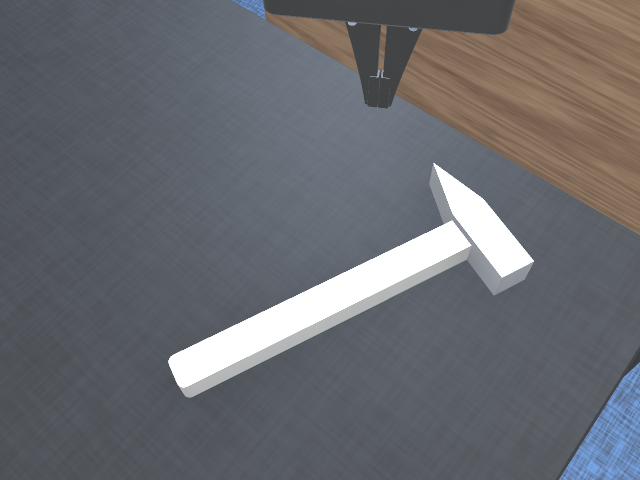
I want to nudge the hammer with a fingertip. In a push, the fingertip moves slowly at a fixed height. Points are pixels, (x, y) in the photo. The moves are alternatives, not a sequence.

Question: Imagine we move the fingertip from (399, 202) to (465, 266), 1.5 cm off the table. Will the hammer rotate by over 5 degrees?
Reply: Yes

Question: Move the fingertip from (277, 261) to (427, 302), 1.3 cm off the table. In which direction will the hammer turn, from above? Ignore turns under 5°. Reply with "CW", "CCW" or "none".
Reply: CCW

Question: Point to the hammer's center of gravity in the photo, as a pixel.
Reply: (460, 242)

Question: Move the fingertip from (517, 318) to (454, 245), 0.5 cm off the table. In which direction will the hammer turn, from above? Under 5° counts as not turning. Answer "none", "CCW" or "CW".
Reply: none

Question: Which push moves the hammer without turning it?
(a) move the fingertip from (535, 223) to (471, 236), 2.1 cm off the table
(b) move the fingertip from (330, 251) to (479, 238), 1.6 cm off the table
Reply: (a)

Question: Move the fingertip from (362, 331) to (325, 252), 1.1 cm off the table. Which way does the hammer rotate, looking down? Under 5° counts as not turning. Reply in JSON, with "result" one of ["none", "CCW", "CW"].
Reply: {"result": "CW"}

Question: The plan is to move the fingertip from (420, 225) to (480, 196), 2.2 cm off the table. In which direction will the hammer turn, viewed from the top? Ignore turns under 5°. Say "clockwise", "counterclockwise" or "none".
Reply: clockwise

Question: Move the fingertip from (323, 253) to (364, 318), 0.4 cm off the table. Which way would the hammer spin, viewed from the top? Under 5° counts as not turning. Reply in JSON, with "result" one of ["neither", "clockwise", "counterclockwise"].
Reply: {"result": "counterclockwise"}

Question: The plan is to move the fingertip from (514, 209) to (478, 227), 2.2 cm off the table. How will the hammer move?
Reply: It slides along with almost no turn.
